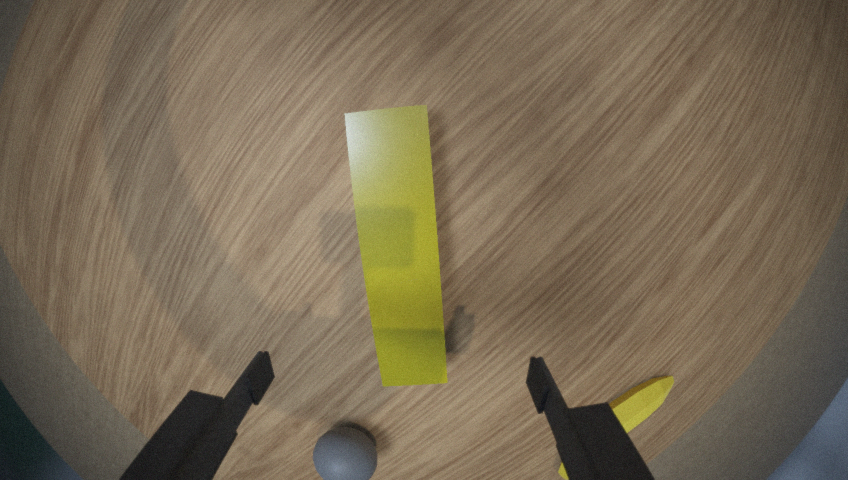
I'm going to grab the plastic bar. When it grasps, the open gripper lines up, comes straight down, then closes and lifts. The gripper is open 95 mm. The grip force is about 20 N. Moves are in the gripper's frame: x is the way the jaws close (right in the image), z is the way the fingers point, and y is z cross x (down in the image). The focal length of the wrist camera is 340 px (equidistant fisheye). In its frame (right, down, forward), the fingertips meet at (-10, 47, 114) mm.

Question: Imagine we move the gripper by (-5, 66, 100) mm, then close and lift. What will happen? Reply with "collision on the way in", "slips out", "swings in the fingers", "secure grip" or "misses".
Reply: secure grip

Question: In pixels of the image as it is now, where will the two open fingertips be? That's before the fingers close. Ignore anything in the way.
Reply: (337, 357) and (471, 359)
